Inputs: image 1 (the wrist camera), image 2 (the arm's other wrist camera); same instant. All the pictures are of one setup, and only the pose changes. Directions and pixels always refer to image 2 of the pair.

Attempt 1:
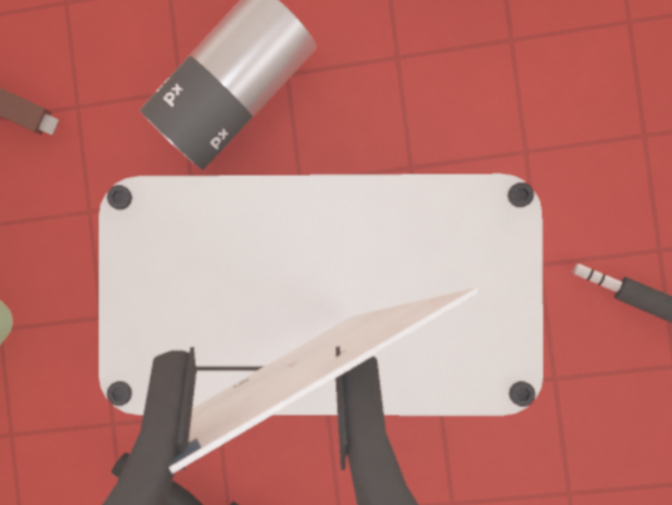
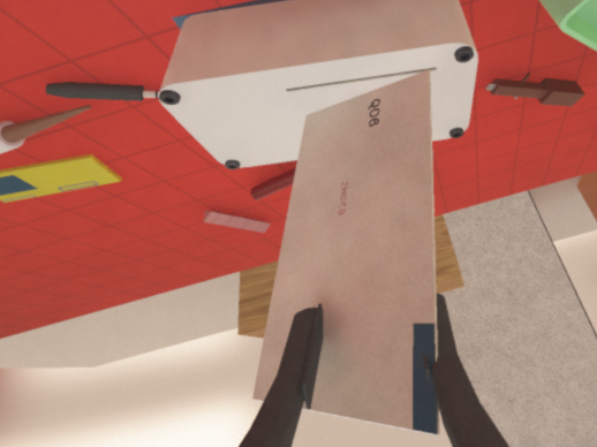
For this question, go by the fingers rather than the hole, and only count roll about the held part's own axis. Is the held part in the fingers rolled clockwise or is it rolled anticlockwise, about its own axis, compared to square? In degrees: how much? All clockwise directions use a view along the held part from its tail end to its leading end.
29.7 degrees anticlockwise
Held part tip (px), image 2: (361, 94)

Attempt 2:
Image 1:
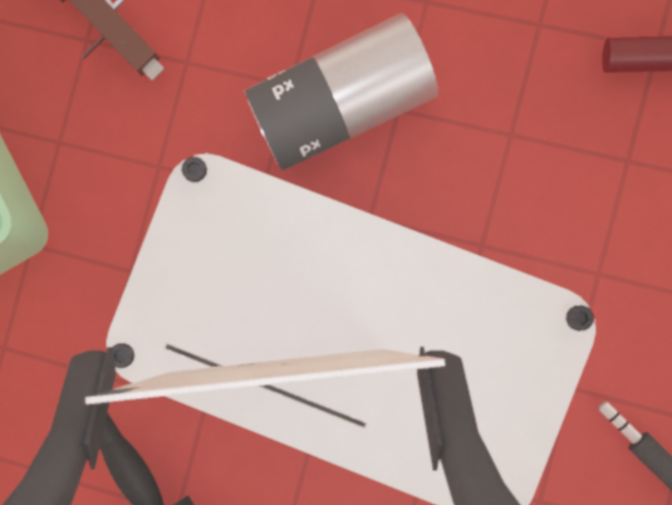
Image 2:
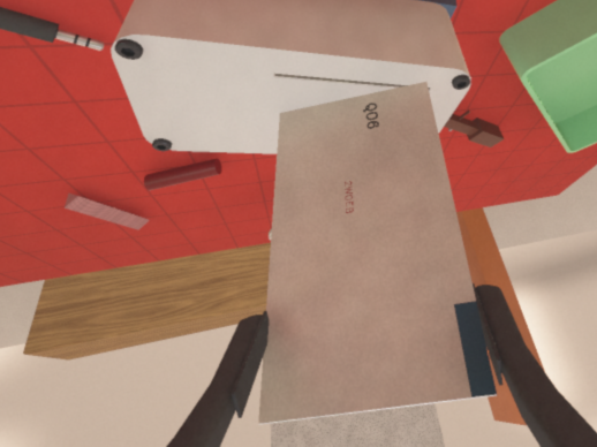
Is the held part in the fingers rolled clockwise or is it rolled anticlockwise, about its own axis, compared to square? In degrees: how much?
6.1 degrees anticlockwise
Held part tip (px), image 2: (352, 97)

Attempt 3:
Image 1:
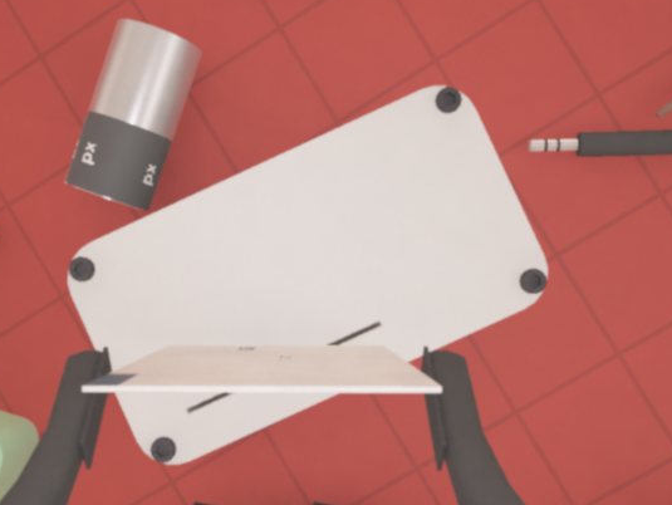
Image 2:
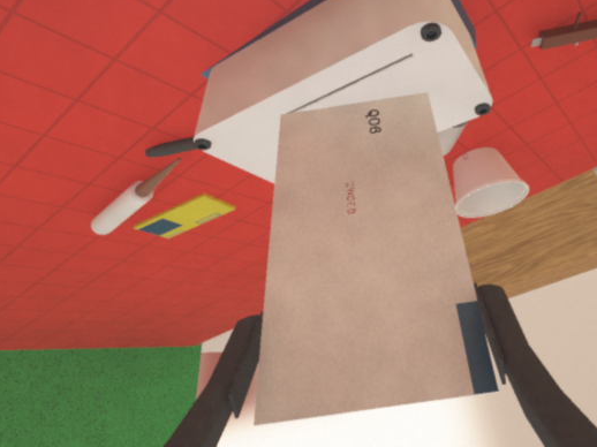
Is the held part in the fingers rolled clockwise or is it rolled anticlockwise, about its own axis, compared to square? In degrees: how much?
0.0 degrees
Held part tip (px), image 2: (354, 103)

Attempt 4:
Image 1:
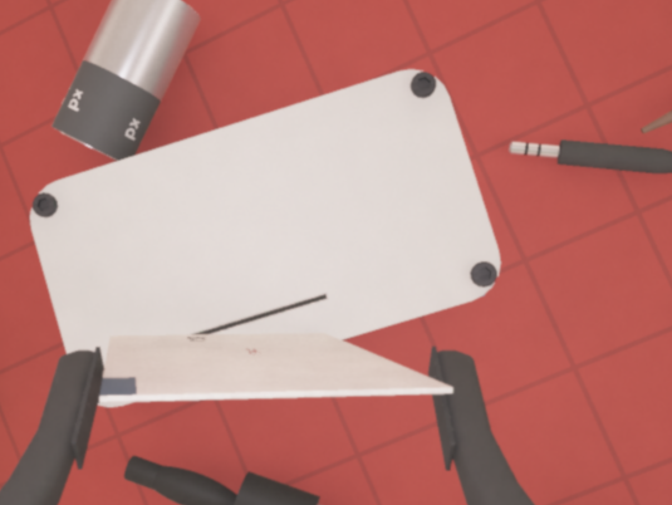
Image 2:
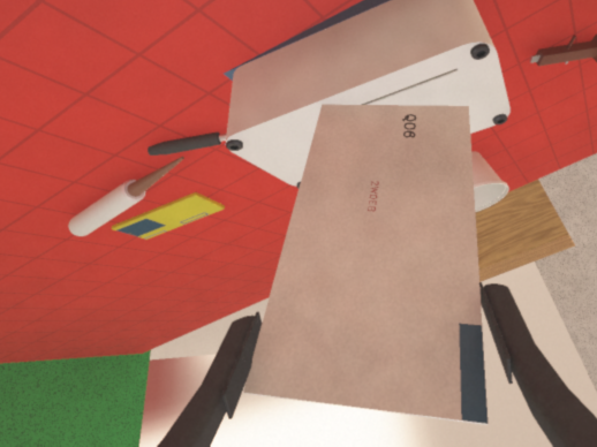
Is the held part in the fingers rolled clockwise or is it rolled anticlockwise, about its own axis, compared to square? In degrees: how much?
0.4 degrees clockwise
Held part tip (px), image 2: (393, 105)
